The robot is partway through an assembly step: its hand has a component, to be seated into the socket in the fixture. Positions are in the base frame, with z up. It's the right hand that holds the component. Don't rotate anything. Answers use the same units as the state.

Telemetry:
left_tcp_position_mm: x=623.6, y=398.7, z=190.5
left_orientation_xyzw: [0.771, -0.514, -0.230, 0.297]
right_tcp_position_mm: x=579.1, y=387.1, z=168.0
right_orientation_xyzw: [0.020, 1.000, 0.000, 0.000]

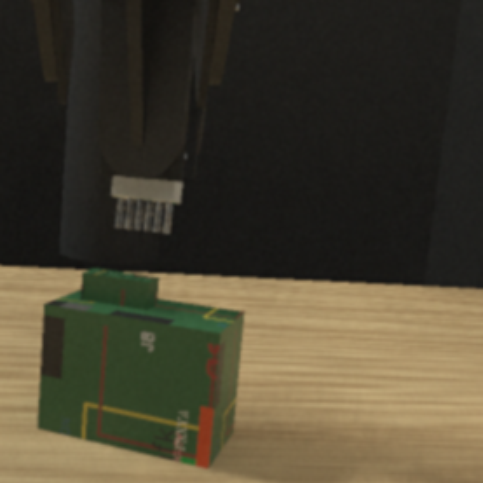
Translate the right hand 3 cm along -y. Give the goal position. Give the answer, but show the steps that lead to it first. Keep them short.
Now at x=579.1, y=387.1, z=168.0
Move by x=0.0, y=-30.0, z=0.0
x: 579.1 + 0.0 = 579.1
y: 387.1 - 30.0 = 357.1
z: 168.0 + 0.0 = 168.0
So: x=579.1, y=357.1, z=168.0
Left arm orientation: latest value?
[0.771, -0.514, -0.230, 0.297]
